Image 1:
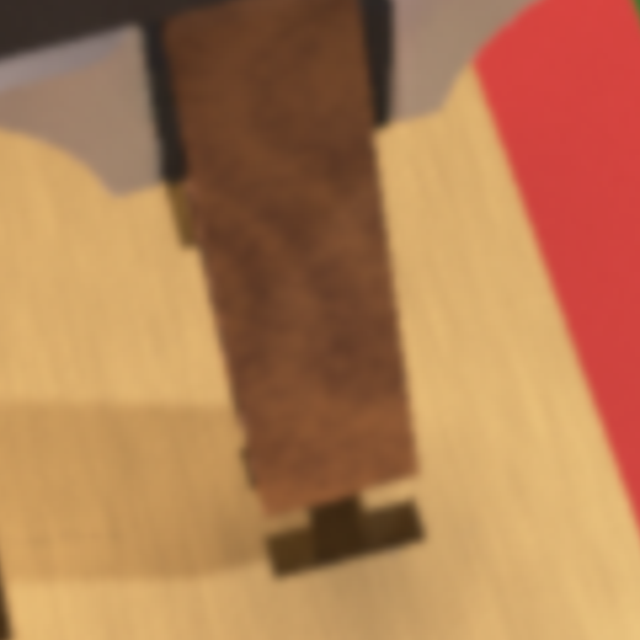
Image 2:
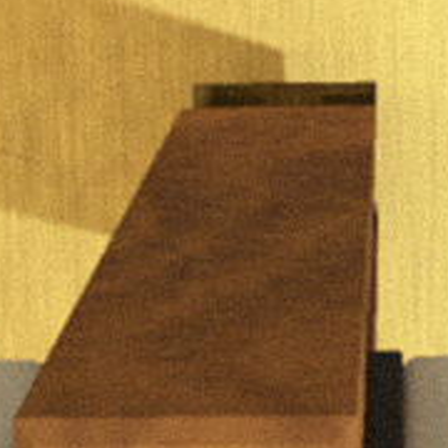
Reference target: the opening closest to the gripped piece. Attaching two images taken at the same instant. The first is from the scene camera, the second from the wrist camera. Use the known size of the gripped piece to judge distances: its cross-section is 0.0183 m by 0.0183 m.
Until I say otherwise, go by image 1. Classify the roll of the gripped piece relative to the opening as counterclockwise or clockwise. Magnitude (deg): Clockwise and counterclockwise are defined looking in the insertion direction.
0°

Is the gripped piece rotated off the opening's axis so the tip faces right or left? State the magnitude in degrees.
right, 1°

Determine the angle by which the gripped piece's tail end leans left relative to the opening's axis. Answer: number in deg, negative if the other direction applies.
1

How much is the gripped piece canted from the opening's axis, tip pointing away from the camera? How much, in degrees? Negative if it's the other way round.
2

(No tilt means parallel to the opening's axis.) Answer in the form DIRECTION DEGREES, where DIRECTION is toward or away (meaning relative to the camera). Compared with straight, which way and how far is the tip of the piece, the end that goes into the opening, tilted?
away 2
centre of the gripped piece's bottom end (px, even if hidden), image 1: [323, 434]
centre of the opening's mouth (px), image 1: [332, 494]
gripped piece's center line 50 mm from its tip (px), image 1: [280, 192]
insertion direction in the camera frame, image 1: [0.05, 0.64, 0.77]
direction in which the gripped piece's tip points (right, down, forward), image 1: [0.07, 0.61, 0.79]
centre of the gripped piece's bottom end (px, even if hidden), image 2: [281, 199]
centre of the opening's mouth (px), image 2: [285, 172]
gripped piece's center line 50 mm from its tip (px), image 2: [244, 351]
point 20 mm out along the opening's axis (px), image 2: [280, 212]
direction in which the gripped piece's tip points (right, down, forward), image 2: [0.03, -0.21, 0.98]
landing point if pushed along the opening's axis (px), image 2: [284, 172]
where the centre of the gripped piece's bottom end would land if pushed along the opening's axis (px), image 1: [331, 494]
